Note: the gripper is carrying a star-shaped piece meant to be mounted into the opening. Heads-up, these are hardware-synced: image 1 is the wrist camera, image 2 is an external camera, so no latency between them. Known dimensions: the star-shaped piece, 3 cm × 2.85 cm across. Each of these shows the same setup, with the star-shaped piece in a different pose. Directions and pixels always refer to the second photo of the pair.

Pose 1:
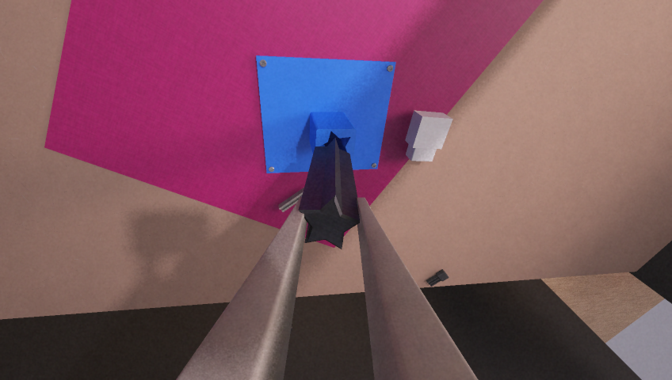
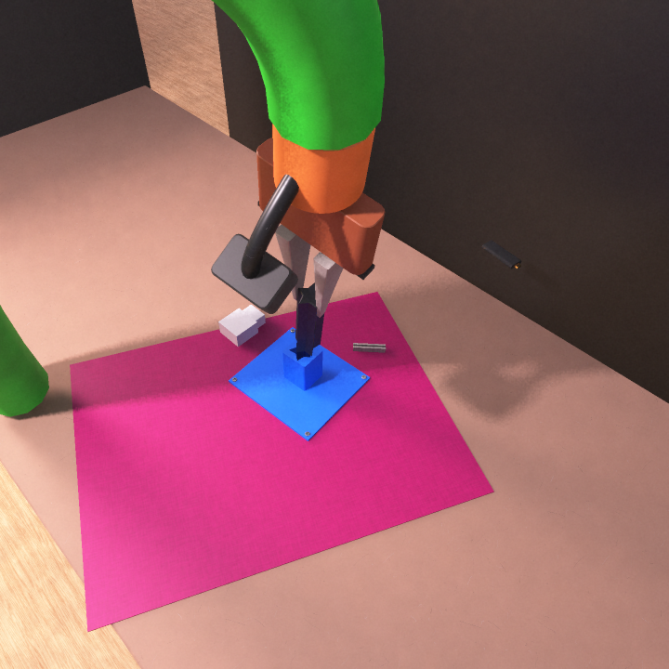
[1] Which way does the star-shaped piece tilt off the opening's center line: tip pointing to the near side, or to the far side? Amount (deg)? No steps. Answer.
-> Far side, 15°

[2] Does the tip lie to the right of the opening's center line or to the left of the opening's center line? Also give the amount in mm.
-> Right, 5.0 mm

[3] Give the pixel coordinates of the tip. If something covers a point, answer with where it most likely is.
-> (306,345)

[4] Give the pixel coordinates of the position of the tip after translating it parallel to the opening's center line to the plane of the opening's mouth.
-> (306,353)

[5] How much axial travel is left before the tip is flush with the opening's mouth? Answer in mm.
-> 15.0 mm

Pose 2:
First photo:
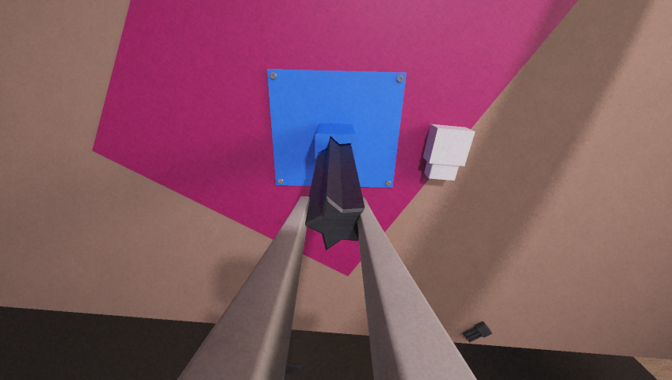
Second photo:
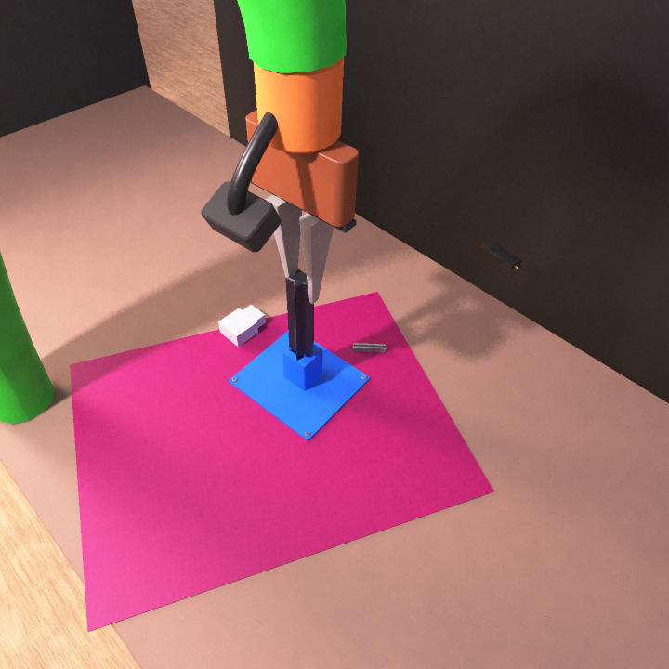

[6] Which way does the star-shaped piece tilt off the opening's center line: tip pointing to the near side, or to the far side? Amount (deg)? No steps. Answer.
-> 0°

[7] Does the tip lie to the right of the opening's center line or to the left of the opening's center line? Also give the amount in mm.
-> 0.0 mm

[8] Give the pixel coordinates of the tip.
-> (302,348)

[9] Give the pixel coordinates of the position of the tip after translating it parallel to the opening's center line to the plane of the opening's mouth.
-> (302,350)

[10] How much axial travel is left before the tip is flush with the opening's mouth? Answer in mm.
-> 3.9 mm

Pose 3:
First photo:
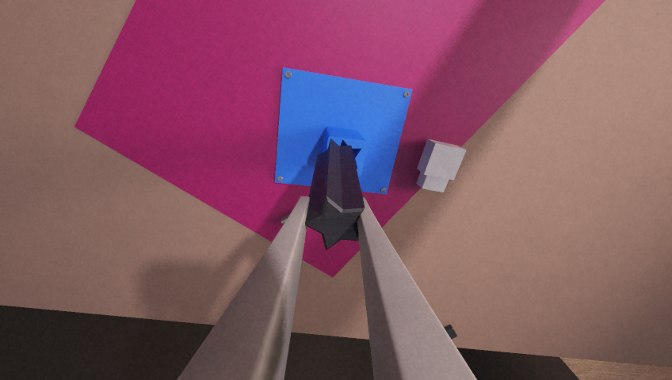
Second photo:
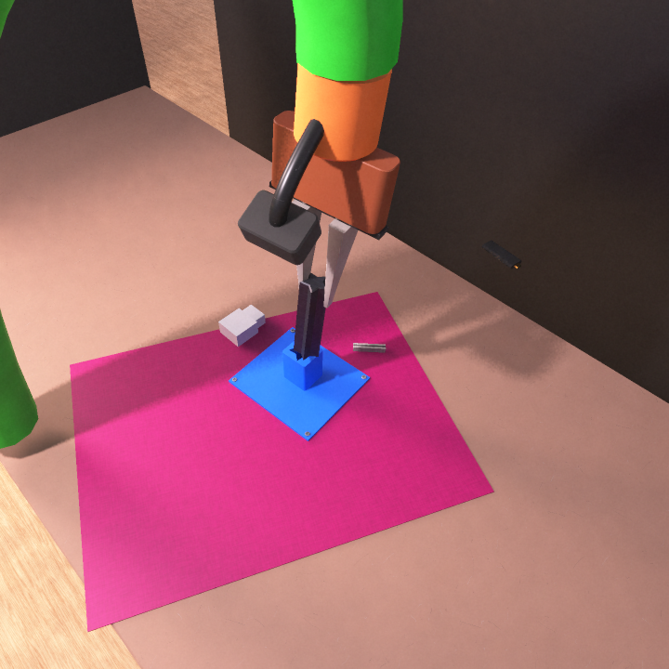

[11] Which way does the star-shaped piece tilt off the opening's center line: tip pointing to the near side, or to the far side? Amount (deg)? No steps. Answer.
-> Far side, 2°

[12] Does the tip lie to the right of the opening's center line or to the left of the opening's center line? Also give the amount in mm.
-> Right, 5.1 mm

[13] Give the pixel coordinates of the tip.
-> (306,350)

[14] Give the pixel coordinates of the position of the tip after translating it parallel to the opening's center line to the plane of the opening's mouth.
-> (307,357)

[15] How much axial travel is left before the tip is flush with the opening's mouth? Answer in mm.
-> 11.6 mm

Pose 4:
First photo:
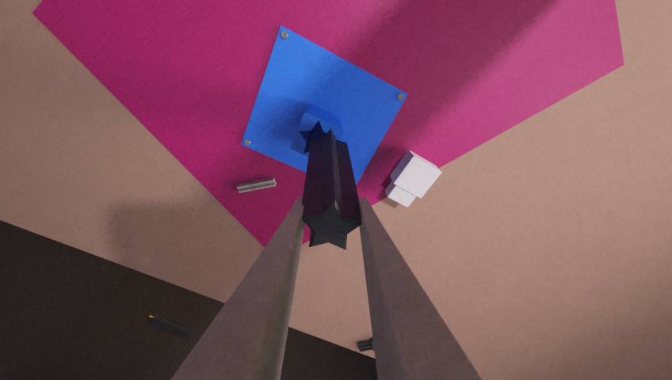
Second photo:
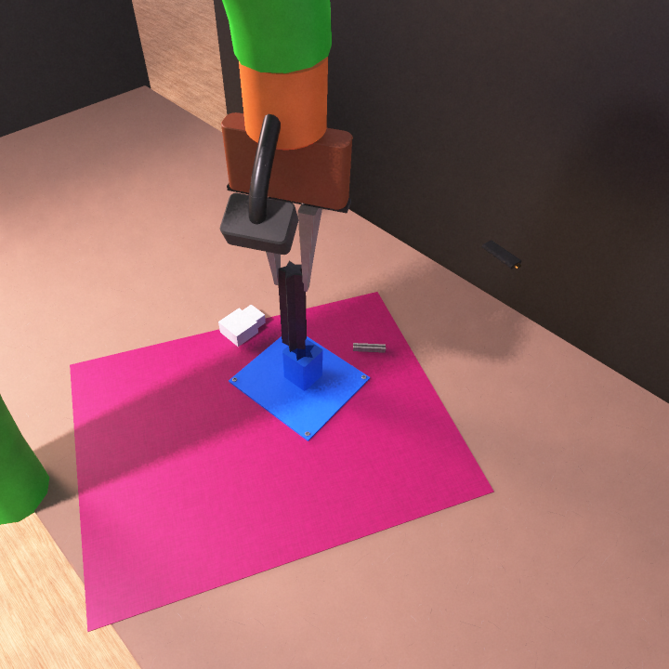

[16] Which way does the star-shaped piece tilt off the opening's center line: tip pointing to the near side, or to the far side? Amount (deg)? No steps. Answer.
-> Near side, 3°

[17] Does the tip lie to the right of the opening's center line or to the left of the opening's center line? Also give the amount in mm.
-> Left, 8.4 mm

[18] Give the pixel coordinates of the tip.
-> (295,344)

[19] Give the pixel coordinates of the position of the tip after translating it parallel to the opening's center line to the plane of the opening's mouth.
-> (295,346)

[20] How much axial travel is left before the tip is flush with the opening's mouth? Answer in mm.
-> 4.6 mm

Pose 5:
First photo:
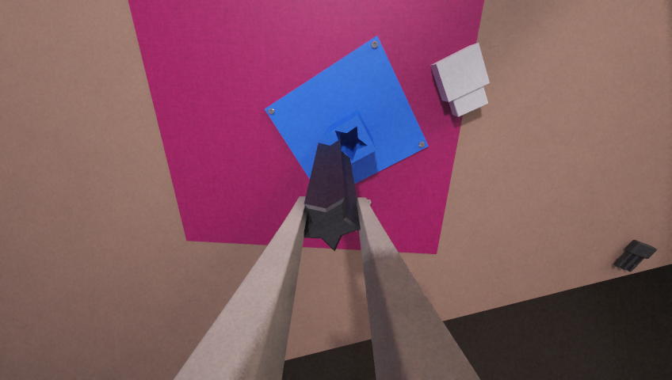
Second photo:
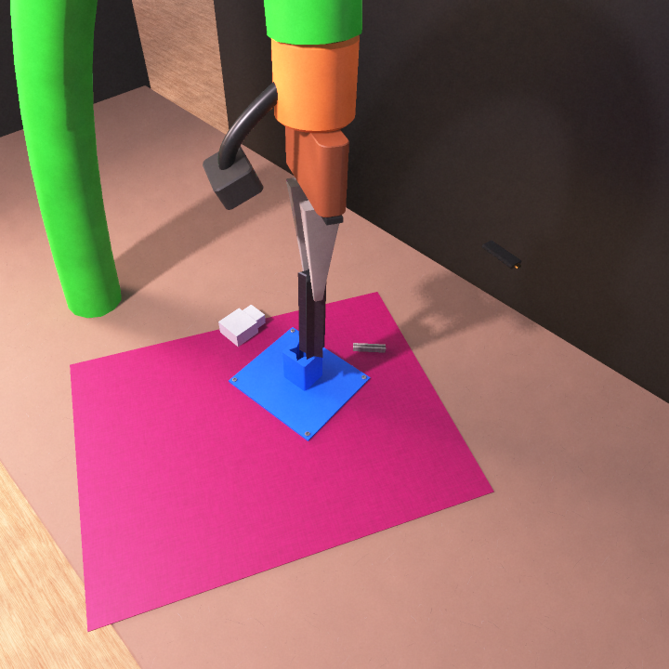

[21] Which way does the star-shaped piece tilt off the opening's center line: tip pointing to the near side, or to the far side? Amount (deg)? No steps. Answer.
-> Near side, 5°

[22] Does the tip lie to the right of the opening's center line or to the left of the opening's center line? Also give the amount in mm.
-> Right, 11.8 mm

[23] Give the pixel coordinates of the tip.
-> (312,351)

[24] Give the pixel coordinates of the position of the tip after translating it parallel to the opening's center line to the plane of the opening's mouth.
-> (312,357)

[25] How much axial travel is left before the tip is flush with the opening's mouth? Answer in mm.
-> 11.5 mm

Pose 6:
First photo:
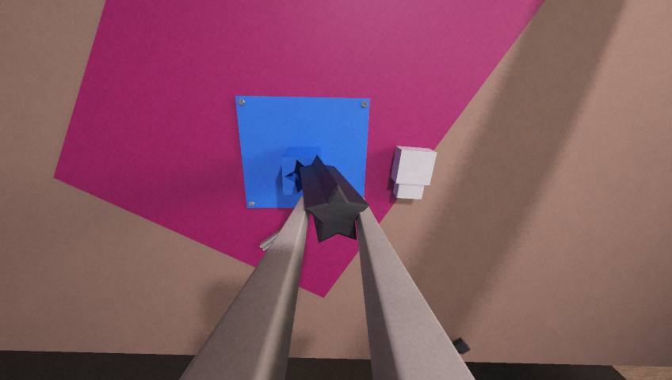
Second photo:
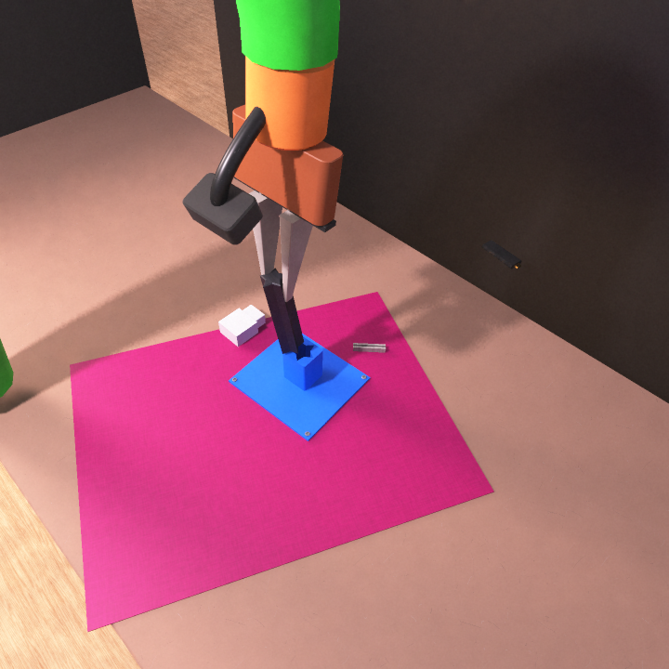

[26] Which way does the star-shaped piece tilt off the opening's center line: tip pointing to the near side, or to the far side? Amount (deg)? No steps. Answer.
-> Far side, 1°

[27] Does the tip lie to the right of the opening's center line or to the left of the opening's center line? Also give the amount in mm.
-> Left, 12.9 mm

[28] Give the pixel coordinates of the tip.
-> (291,346)

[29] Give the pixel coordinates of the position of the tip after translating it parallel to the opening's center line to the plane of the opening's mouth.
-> (291,348)

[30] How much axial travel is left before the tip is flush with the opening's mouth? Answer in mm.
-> 3.5 mm
